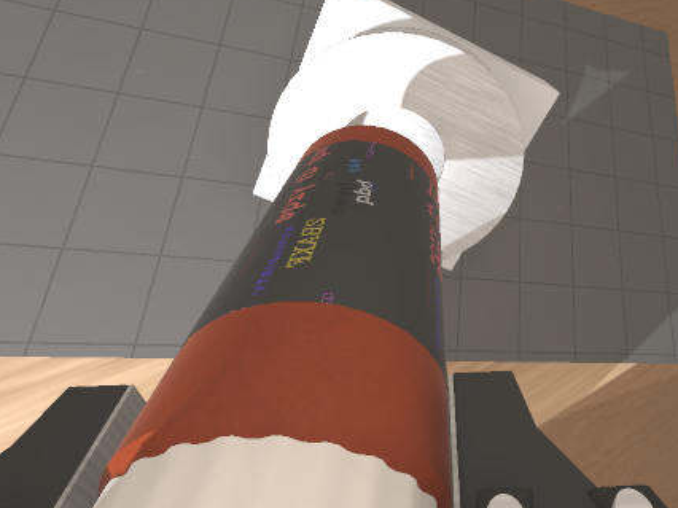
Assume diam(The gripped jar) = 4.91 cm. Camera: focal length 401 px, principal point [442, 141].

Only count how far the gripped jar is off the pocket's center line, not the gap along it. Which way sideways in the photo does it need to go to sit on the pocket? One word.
right
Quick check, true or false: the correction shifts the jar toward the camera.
False
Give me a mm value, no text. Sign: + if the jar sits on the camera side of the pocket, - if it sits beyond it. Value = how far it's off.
16.5
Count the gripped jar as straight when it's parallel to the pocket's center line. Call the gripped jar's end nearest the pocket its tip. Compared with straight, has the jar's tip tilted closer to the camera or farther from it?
Closer to the camera.
